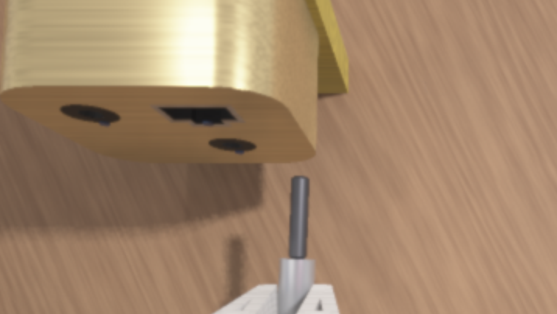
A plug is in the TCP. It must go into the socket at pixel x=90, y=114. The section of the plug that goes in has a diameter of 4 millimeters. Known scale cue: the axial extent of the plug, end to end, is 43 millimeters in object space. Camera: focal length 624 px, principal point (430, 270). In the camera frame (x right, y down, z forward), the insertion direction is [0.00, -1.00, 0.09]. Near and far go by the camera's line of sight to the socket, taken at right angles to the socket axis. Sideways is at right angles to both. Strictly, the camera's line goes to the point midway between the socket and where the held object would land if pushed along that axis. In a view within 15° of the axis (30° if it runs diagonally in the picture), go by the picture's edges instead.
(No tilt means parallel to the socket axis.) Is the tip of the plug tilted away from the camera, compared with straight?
No

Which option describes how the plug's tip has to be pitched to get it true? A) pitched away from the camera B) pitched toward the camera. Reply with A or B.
A

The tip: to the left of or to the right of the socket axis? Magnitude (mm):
39.8 mm right

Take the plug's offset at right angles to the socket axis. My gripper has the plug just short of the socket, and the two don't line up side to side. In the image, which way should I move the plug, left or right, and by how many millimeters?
Left, 39.8 mm

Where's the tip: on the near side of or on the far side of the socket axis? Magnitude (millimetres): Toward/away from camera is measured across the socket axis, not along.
6.3 mm to the far side
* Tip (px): (300, 176)
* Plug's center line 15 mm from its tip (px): (298, 245)
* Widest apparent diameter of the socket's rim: 26 px
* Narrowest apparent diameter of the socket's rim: 7 px
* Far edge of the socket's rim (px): (92, 117)
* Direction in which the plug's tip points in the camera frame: [0.05, -1.00, -0.04]
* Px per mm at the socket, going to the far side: 1.9
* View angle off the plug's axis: 84 degrees
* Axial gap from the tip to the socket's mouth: 6.9 mm
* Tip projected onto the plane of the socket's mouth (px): (301, 145)
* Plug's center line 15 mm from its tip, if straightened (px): (299, 244)
